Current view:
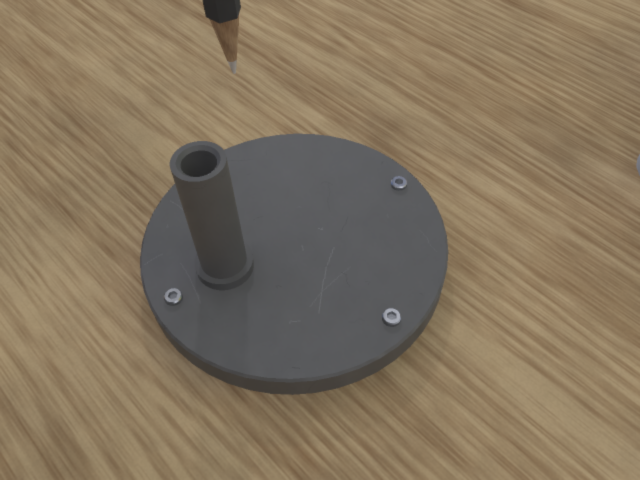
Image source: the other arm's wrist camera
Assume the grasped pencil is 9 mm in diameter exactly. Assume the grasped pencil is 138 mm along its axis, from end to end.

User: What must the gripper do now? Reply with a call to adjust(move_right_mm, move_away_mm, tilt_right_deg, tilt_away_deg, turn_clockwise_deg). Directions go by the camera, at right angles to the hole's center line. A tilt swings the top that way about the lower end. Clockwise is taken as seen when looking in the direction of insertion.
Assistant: adjust(-14.0, -18.0, 1, 2, 0)
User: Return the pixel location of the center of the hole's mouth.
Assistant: (198, 160)
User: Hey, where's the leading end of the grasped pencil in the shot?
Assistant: (234, 72)
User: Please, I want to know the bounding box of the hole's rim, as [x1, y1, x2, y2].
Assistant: [179, 147, 216, 174]
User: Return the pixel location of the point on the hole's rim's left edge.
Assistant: (179, 164)
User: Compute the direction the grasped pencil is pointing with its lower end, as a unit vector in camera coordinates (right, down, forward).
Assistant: [0.04, 0.57, 0.82]
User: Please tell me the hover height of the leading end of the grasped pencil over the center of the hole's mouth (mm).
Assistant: 11.9 mm
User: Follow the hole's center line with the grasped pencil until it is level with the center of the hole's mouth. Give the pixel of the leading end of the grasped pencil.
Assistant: (239, 107)
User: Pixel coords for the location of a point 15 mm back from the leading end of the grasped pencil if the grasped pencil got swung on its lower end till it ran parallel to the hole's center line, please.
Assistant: (226, 22)
